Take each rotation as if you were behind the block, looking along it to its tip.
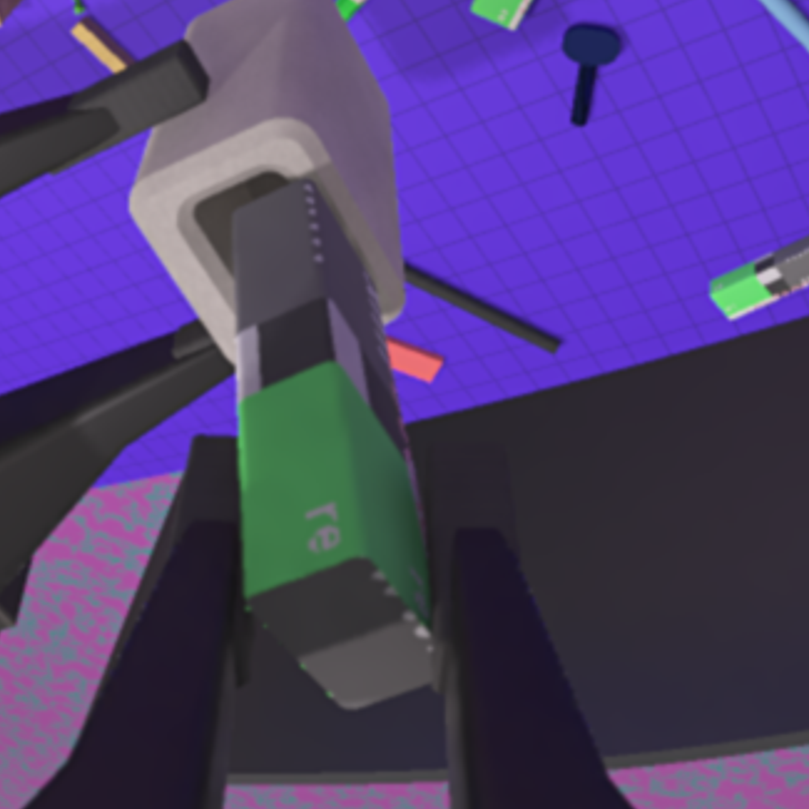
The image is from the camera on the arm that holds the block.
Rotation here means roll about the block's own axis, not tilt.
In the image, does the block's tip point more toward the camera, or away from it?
Away
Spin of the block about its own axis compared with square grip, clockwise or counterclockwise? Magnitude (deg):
27 deg counterclockwise
